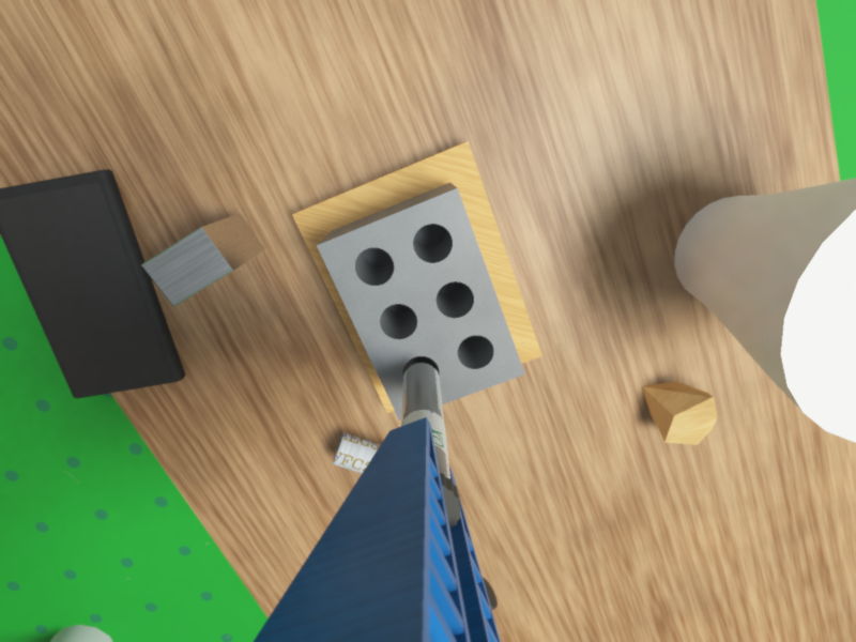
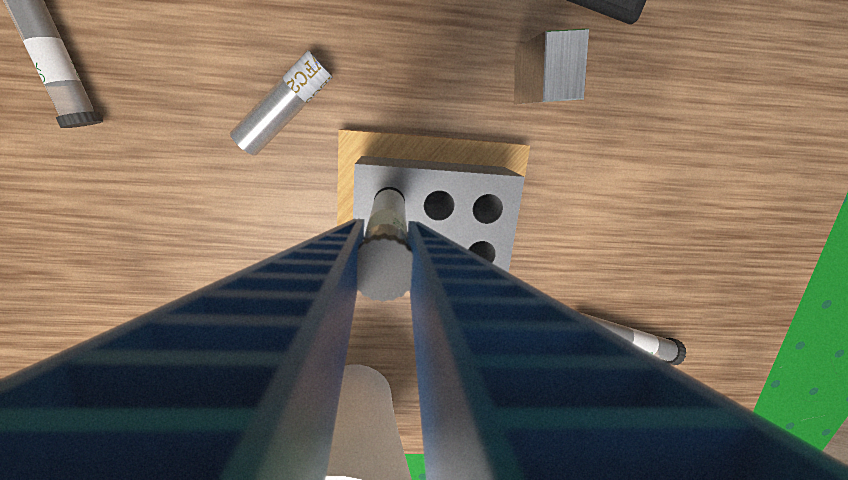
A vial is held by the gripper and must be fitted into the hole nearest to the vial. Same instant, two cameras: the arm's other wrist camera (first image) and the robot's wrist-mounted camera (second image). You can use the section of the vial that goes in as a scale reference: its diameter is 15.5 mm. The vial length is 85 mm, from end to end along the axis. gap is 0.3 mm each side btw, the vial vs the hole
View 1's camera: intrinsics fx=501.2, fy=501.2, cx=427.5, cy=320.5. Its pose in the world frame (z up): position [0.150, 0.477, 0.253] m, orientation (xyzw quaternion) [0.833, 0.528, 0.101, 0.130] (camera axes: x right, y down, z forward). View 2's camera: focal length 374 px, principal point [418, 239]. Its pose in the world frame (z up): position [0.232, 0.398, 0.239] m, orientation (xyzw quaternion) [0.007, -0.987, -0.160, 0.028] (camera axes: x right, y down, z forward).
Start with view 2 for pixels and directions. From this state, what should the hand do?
It's lined up and straight, so push it straight in.
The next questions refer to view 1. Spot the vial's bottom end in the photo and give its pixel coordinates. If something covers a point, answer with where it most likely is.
[421, 378]
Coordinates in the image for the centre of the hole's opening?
[421, 372]
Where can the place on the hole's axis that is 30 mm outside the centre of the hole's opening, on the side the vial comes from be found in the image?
[422, 405]
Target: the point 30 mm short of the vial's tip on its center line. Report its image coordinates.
[422, 412]
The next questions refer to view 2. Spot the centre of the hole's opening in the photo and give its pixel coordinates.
[389, 202]
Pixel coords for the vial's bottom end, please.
[389, 204]
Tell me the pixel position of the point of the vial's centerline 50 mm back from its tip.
[386, 234]
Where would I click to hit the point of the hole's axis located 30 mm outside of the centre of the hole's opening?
[388, 217]
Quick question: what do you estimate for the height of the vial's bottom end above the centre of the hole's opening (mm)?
5.8 mm
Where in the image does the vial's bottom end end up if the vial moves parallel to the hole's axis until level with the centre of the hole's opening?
[389, 202]
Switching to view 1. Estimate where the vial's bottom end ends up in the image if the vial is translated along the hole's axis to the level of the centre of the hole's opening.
[420, 372]
